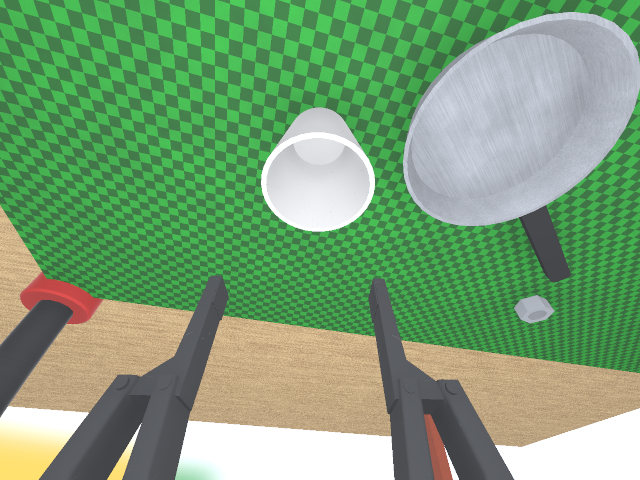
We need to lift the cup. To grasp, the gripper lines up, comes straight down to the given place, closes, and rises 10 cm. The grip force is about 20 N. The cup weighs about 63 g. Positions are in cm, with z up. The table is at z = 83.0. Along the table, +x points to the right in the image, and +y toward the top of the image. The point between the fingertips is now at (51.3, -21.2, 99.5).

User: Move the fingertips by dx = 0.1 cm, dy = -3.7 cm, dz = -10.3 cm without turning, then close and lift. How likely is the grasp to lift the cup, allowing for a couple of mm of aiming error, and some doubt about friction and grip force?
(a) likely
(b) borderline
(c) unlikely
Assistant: c

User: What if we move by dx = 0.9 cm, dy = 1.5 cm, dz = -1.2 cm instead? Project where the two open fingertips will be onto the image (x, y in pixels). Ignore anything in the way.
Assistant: (243, 249) and (388, 251)

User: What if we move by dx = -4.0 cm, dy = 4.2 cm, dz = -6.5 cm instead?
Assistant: (169, 151) and (297, 153)

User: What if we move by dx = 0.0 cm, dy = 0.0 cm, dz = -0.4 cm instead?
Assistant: (227, 279) and (369, 282)

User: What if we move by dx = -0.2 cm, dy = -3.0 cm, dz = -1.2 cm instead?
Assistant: (238, 300) and (359, 302)

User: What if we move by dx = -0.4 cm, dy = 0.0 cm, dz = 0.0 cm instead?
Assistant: (217, 286) and (362, 288)

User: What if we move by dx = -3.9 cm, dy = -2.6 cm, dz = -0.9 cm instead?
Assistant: (174, 301) and (298, 303)

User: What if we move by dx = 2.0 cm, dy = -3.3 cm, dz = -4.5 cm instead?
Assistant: (281, 265) and (385, 266)

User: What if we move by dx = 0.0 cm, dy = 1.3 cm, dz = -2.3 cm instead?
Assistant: (230, 237) and (368, 240)
